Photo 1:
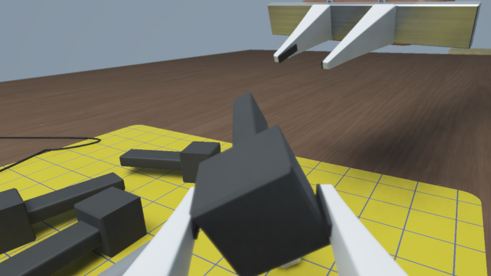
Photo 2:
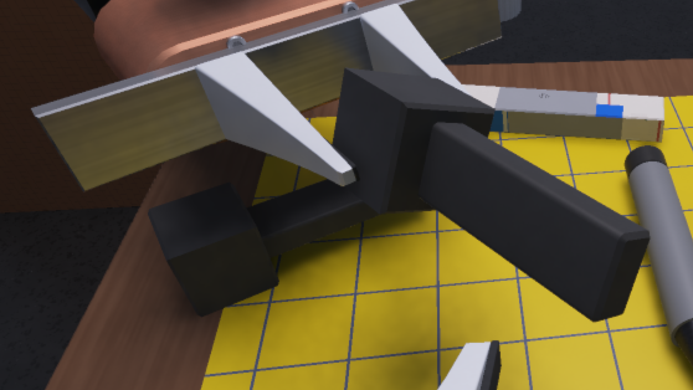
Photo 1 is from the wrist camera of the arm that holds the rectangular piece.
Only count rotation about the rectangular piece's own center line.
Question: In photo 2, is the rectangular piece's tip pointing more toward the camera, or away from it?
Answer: Toward
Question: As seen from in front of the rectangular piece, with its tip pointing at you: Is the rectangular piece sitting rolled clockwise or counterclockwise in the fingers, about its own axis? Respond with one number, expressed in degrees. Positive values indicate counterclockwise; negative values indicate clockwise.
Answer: -26.4
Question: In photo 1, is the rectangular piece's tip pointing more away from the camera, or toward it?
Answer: Away
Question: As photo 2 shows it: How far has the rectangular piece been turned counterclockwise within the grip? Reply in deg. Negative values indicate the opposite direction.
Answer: -26.4
